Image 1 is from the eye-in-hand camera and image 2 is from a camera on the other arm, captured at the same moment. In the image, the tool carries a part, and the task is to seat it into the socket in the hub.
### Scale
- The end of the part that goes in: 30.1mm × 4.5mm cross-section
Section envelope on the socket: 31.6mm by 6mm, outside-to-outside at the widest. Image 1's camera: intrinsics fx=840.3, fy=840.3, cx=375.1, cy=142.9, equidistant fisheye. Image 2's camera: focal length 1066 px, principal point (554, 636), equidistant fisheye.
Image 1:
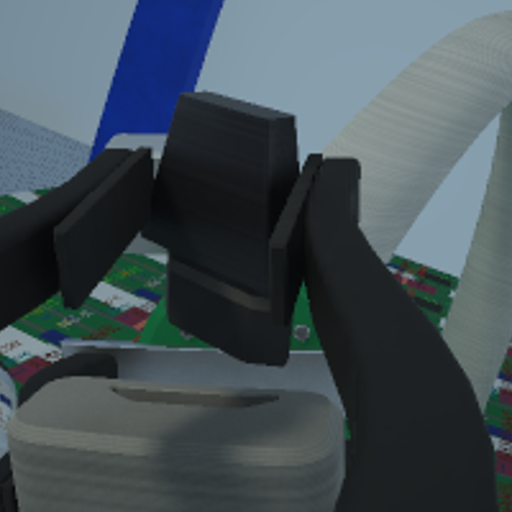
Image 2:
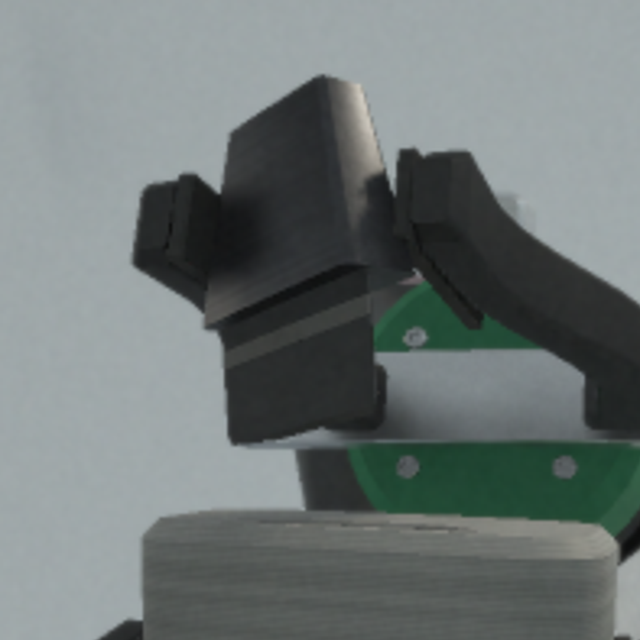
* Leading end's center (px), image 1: (213, 339)
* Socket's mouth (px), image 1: (189, 397)
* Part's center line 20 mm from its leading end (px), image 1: (222, 231)
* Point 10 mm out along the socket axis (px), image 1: (185, 345)
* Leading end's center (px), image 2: (310, 427)
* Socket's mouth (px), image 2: (349, 523)
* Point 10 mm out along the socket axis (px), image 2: (350, 439)
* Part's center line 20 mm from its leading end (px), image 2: (300, 268)
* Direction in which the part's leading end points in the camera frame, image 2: [0.09, 0.99, 0.07]
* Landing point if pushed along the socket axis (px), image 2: (308, 522)
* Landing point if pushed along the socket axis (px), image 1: (217, 399)
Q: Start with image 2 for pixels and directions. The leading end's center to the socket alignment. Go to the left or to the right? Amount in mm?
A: Right, 4.9 mm
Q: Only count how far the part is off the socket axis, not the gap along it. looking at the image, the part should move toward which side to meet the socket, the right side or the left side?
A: the right side
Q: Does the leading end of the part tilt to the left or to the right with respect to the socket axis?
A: Right
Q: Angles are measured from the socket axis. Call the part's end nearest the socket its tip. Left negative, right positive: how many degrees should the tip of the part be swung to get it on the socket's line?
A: -6°
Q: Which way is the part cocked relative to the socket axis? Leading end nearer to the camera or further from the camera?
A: Nearer
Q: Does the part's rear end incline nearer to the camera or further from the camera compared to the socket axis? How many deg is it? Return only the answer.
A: Further, 8°
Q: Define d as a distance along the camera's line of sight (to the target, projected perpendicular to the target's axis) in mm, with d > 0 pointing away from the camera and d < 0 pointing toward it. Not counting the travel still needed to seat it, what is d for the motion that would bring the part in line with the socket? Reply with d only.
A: -1.8
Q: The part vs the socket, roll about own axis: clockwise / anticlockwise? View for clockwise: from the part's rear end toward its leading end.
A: Clockwise
